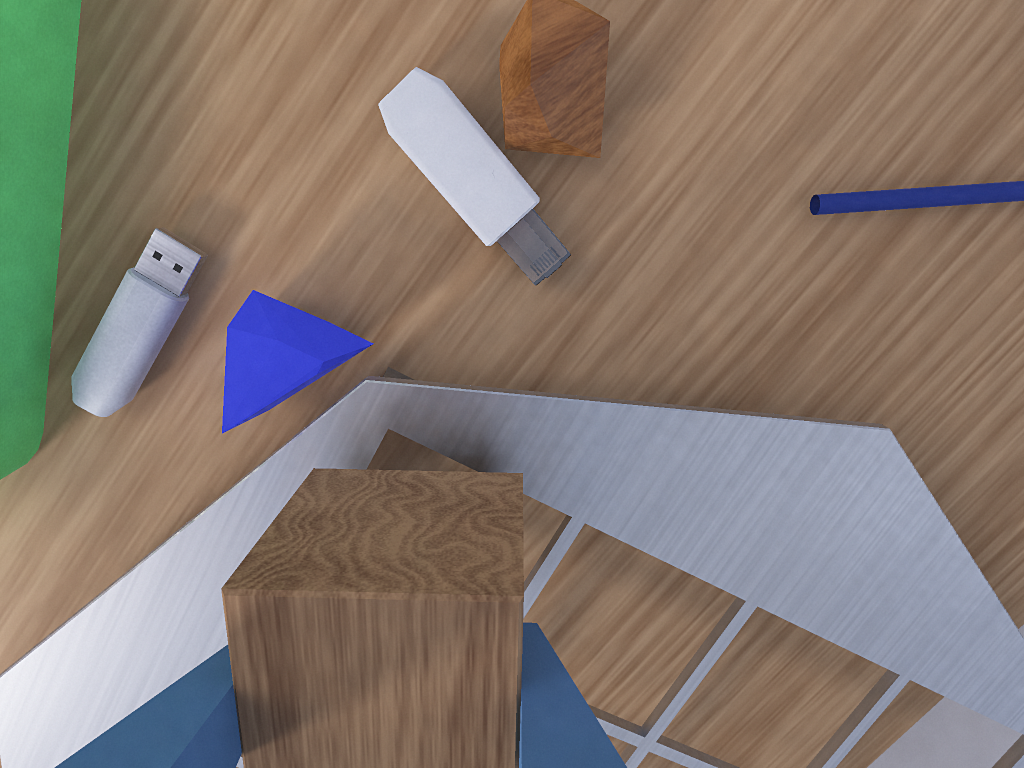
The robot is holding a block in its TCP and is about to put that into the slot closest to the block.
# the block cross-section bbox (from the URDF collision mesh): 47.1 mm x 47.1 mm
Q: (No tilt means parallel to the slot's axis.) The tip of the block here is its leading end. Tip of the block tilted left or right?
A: Right
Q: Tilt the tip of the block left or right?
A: Left
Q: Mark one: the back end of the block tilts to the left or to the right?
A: left
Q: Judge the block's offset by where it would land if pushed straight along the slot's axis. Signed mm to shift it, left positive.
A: -3 mm
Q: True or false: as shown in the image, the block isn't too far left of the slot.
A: False
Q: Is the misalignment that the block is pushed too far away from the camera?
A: No
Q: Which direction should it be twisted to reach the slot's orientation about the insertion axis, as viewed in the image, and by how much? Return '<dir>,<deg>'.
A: clockwise,28
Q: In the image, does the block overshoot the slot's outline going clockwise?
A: No.
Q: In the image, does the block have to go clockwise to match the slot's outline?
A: Yes.
